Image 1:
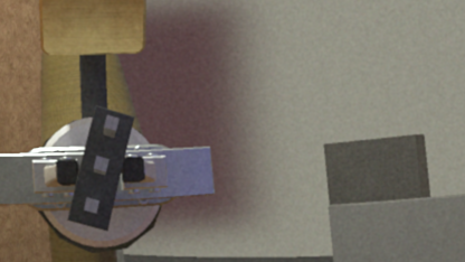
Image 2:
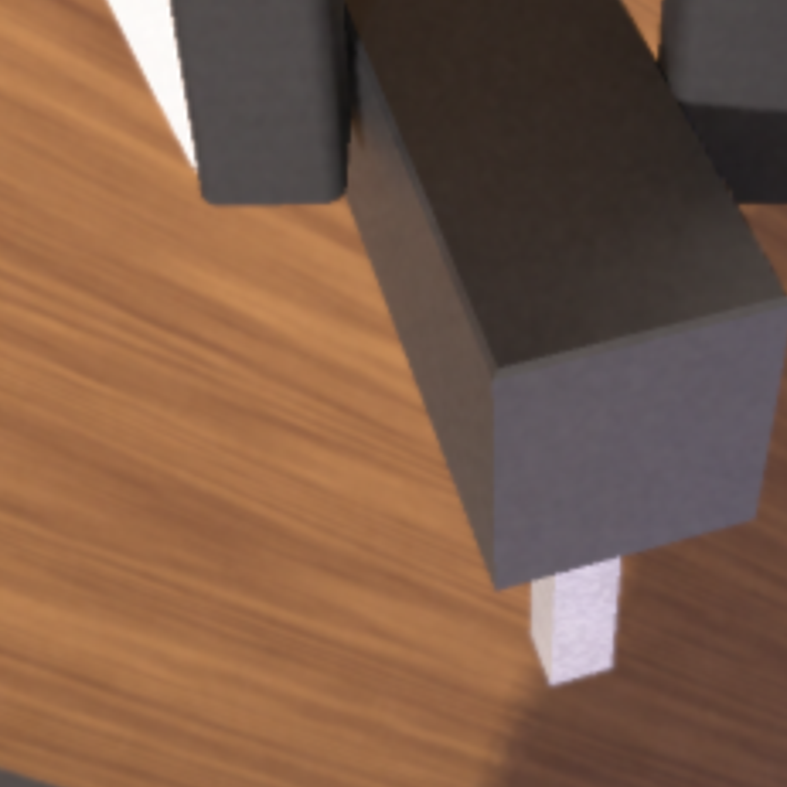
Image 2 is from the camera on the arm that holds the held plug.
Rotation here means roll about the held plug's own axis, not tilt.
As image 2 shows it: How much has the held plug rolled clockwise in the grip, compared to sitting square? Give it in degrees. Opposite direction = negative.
-18

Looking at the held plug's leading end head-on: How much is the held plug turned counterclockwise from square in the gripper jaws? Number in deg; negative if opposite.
-18

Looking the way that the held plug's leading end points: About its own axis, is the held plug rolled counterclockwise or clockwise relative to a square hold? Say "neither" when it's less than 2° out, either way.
Counterclockwise

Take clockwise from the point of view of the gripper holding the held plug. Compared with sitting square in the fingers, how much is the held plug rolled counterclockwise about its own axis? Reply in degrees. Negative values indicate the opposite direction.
+18
